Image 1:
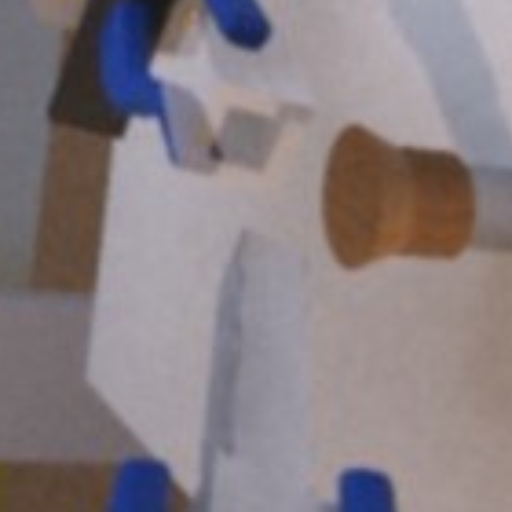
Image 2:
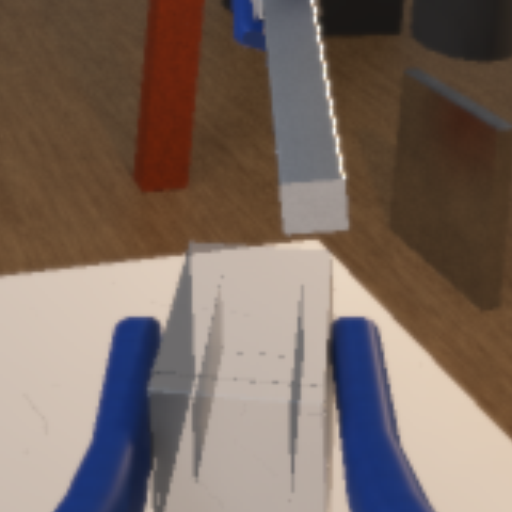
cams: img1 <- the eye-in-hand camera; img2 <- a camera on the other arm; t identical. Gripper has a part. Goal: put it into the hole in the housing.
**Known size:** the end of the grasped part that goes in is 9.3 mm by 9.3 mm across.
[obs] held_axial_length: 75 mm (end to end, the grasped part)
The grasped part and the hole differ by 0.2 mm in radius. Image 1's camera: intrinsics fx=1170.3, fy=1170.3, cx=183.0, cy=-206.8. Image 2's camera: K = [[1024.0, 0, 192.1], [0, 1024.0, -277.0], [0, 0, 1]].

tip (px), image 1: (261, 269)
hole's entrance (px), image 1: (246, 140)
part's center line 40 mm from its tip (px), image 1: (255, 451)
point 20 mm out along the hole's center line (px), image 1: (271, 222)
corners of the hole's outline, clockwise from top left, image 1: (229, 106), (286, 122), (263, 172), (207, 158)
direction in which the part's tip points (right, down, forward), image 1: [0.08, -0.08, 0.99]
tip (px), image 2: (314, 207)
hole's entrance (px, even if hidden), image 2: (262, 314)
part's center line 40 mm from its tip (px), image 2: (290, 31)
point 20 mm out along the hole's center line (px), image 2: (276, 222)
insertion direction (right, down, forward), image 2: [-0.16, 0.07, -0.98]
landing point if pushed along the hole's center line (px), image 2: (304, 315)
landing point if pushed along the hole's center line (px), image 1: (233, 166)
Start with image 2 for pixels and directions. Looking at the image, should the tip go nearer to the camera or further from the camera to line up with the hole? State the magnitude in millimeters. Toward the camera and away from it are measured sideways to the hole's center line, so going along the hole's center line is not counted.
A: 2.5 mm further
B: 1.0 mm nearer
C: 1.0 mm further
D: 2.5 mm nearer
C
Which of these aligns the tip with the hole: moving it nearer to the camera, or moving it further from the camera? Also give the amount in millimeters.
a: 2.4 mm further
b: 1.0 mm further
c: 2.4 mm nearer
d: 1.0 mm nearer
b
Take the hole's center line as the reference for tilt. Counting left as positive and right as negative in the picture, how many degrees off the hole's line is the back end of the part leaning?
10°
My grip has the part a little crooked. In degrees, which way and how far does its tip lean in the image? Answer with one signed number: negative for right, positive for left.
-10°
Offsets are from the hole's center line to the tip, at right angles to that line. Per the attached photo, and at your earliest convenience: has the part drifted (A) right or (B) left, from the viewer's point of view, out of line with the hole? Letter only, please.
A
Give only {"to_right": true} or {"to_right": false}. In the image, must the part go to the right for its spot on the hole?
{"to_right": false}
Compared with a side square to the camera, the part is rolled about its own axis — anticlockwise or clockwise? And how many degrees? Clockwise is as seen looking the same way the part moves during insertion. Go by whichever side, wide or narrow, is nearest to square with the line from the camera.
anticlockwise, 2°
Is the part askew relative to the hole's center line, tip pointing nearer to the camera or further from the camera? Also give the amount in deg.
further, 15°
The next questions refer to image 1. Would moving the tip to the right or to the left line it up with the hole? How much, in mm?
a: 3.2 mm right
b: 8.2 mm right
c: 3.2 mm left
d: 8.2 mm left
a
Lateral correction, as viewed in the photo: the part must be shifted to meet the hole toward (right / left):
Right
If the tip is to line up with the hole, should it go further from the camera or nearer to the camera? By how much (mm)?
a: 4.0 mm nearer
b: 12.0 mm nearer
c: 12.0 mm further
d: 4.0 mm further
a
